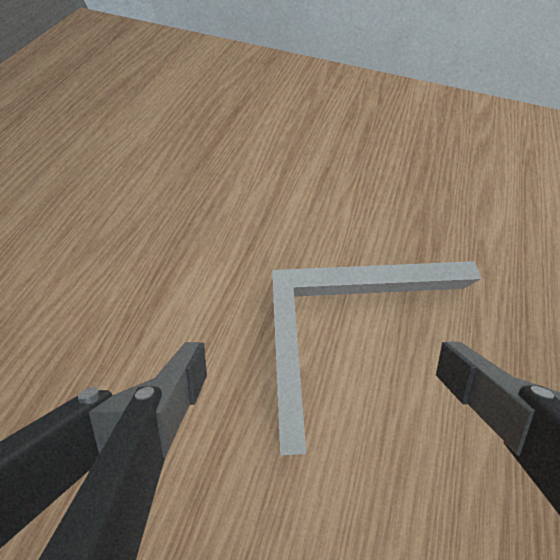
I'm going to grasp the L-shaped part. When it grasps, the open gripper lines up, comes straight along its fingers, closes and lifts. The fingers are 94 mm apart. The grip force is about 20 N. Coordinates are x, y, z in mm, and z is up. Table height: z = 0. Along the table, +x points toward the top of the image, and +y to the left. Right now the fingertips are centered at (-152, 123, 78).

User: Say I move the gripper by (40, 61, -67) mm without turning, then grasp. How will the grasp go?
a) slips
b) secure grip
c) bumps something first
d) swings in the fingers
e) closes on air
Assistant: c

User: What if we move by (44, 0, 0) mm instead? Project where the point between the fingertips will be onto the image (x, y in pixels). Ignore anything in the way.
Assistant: (316, 261)

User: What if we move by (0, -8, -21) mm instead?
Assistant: (332, 364)

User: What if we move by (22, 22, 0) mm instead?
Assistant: (267, 307)
